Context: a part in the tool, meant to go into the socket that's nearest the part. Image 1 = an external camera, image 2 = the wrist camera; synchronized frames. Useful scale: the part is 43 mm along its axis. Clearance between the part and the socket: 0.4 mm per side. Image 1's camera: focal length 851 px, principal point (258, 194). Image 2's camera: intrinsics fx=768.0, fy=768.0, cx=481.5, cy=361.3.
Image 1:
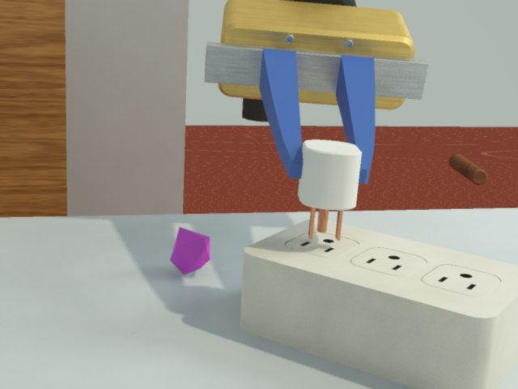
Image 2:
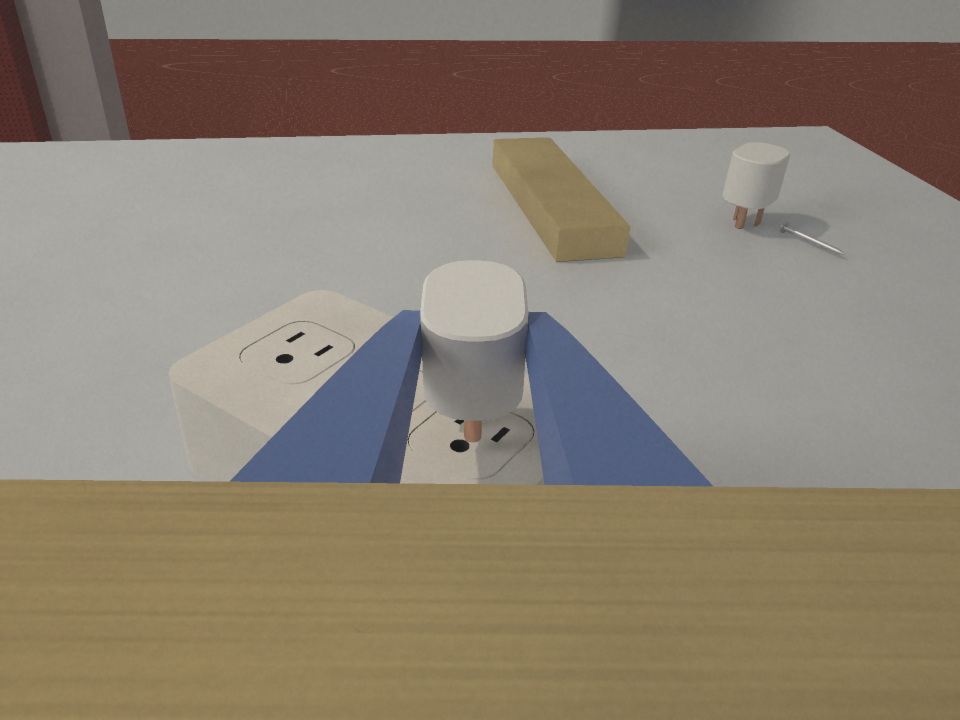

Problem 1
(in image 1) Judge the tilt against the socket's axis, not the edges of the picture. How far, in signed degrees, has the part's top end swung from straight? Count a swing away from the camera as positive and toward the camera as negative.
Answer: +4°
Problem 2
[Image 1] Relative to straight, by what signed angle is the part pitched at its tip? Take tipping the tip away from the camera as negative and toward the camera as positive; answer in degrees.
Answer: +4°
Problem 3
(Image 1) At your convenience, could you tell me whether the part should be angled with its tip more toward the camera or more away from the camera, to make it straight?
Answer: Away
